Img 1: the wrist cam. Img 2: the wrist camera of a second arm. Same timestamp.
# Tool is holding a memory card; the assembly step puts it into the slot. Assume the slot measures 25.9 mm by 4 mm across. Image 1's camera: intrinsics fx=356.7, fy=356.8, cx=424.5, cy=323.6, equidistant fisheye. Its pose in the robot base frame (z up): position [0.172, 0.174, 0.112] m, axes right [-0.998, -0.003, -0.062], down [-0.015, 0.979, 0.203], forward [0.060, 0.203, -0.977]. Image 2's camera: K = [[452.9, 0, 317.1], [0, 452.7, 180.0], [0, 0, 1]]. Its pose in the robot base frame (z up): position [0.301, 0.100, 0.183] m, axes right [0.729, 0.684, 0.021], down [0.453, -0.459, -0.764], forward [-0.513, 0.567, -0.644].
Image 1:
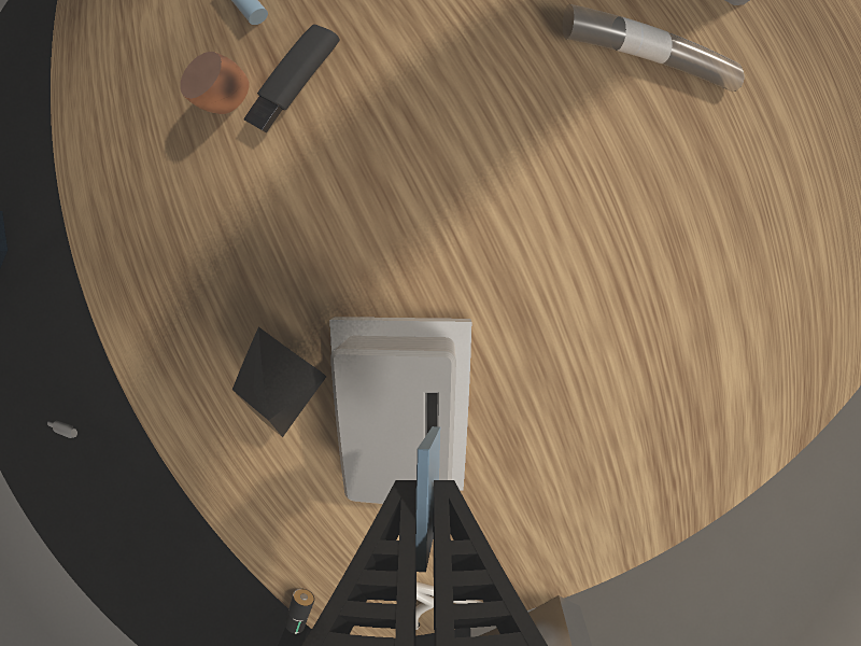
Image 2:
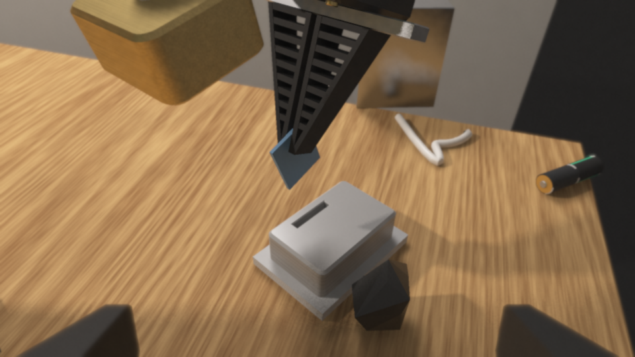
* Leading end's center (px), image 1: (435, 471)
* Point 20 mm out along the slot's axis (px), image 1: (427, 460)
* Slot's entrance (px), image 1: (430, 428)
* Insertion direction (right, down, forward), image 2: [-0.02, 0.76, 0.64]
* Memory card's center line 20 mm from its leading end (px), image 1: (428, 494)
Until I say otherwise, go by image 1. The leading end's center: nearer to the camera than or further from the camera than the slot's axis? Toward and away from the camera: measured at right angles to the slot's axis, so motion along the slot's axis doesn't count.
Nearer
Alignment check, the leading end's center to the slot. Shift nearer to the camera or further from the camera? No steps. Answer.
Further
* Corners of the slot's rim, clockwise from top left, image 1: (425, 393), (437, 393), (436, 460), (424, 459)
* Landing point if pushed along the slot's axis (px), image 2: (303, 214)
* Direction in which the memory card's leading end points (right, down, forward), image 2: [0.19, 0.53, 0.83]
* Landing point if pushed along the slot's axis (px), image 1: (438, 419)
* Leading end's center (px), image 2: (303, 172)
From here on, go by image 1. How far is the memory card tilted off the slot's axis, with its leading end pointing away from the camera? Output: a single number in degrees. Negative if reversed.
21
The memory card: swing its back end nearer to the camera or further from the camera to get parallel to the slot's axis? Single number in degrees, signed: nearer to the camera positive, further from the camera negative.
-21
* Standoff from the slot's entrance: 30.2 mm
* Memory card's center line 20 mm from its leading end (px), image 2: (294, 150)
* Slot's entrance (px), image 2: (311, 213)
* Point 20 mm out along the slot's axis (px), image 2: (311, 186)
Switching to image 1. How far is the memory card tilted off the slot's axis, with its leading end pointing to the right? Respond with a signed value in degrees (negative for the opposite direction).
4
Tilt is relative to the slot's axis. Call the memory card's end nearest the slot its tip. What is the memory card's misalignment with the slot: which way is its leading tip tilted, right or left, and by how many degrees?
Right, 4 degrees
